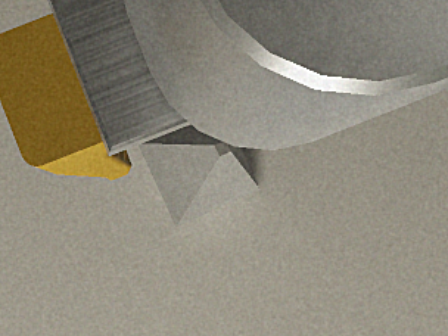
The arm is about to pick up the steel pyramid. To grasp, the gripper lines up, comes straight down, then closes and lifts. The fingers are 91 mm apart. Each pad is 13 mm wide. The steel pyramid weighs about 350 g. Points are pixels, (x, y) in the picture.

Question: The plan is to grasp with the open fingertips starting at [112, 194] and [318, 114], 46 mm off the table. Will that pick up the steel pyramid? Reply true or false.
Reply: true
